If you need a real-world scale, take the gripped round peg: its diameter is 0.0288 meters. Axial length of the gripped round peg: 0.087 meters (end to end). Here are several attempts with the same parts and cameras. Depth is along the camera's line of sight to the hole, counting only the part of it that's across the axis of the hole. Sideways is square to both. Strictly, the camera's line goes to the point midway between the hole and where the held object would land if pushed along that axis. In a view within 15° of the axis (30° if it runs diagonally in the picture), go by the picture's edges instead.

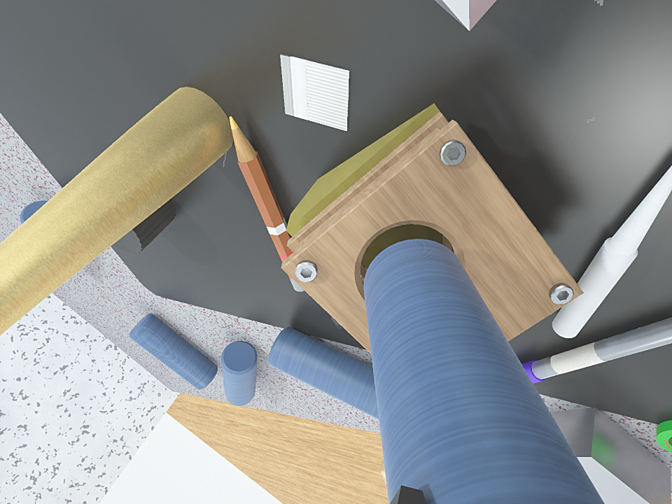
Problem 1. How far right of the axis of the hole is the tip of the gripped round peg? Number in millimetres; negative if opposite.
0
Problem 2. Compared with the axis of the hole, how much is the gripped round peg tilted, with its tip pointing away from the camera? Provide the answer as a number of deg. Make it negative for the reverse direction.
0
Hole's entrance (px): [409, 272]

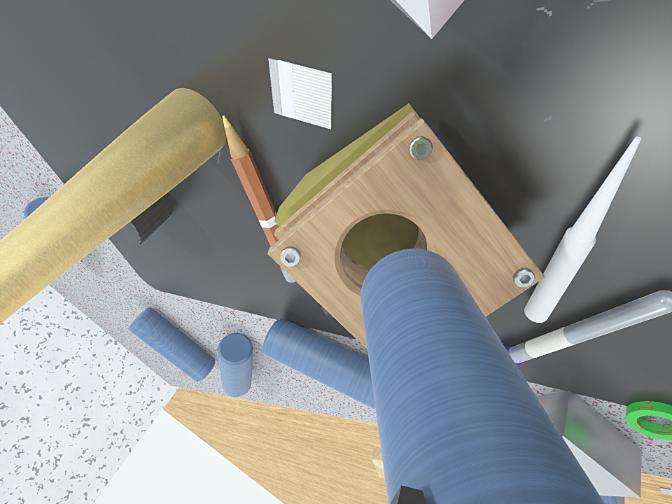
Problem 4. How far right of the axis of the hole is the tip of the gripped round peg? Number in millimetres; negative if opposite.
5
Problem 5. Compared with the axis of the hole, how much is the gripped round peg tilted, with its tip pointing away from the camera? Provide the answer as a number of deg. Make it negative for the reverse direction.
2
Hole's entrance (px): [384, 257]

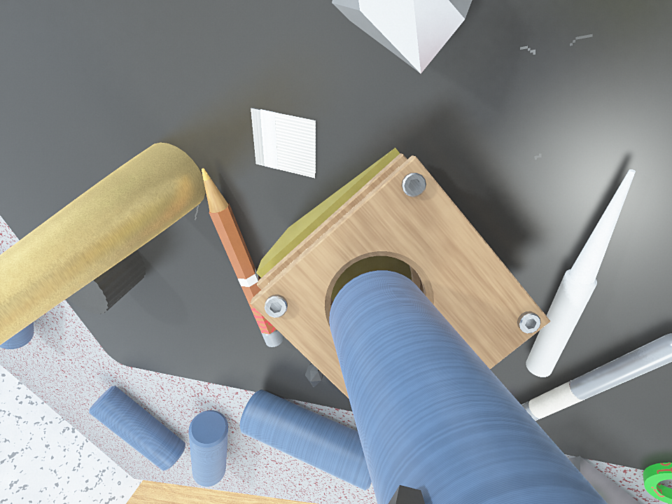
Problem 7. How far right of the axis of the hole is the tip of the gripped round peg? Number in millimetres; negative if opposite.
-2
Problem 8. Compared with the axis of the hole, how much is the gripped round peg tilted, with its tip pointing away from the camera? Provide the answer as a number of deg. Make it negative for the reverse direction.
-3
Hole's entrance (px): [379, 304]

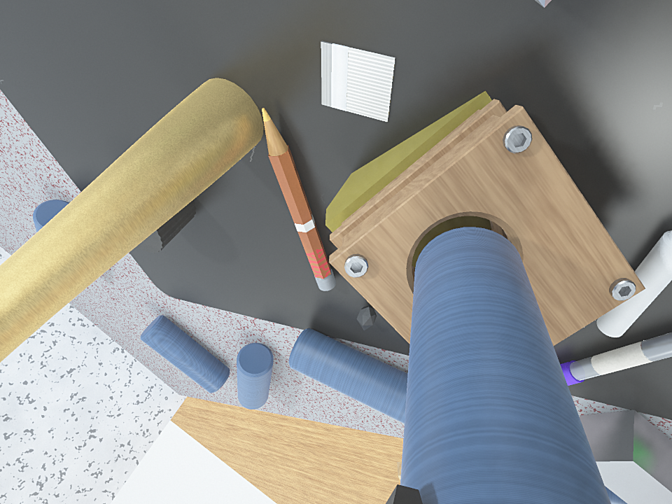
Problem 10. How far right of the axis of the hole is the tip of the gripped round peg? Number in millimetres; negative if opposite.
0
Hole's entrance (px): [464, 266]

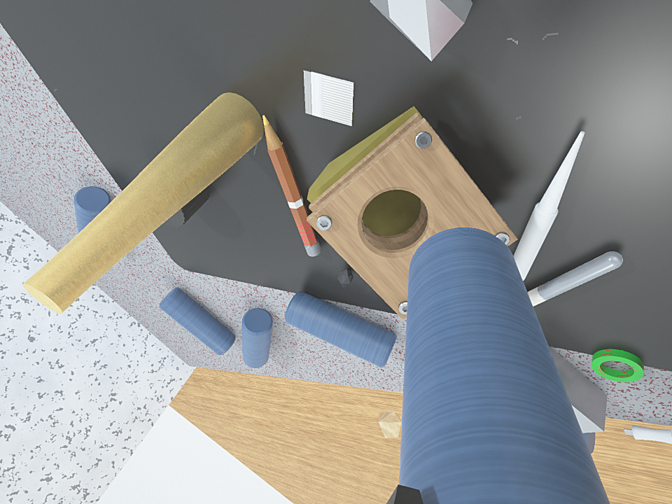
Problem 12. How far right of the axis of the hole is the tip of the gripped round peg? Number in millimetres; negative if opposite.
14
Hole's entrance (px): [395, 223]

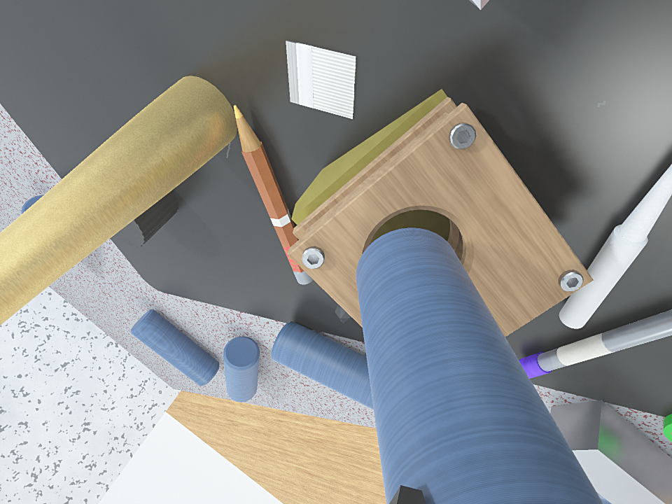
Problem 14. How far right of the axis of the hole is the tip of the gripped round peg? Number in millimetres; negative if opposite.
-4
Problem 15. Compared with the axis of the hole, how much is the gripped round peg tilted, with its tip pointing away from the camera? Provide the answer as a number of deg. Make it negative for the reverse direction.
-3
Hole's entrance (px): [417, 258]

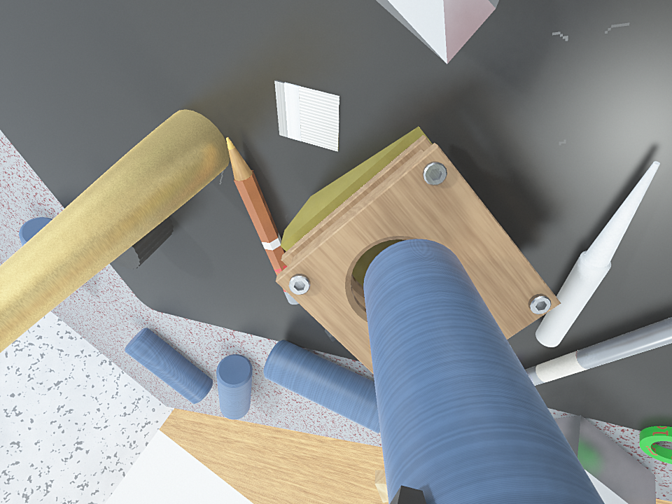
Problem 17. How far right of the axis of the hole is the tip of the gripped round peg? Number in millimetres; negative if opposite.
5
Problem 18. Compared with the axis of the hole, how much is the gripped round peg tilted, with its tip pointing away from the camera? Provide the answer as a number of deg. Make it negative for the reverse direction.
-1
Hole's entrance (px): [397, 284]

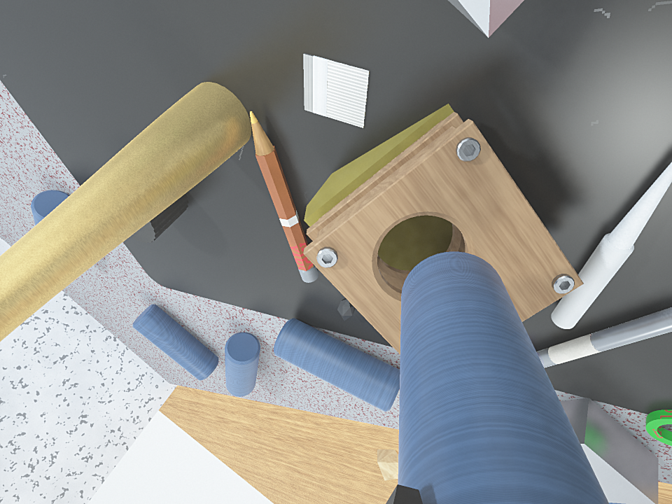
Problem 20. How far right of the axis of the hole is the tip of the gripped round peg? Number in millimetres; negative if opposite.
3
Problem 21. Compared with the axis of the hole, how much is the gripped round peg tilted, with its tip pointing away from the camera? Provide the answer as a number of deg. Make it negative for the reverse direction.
6
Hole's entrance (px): [423, 260]
